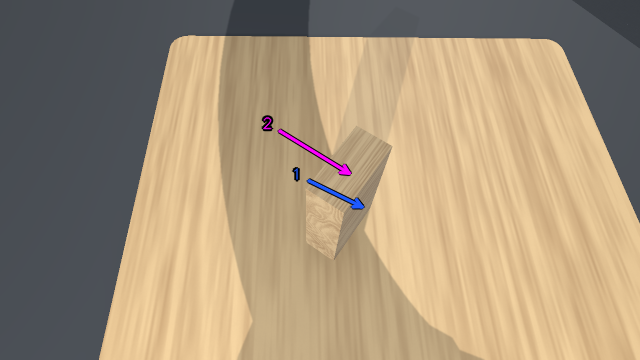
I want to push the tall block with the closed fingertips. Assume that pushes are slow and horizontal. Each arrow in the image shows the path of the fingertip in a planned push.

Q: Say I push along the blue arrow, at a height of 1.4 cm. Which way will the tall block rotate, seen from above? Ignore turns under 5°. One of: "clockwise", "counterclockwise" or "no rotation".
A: clockwise

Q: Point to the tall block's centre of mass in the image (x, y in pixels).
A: (343, 200)
